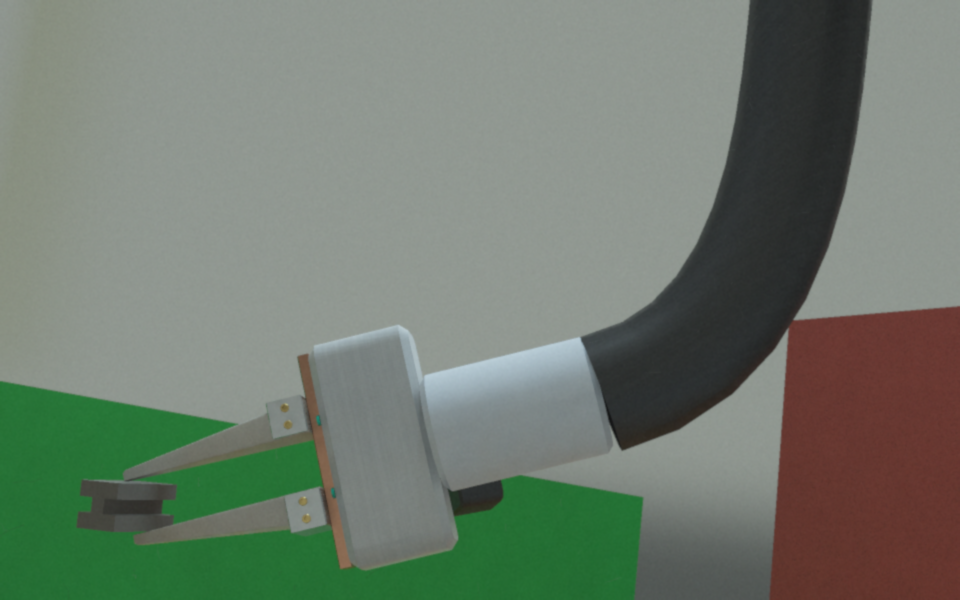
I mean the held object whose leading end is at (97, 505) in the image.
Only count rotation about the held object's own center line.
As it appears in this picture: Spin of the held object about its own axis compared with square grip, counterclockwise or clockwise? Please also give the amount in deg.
Clockwise, 19°
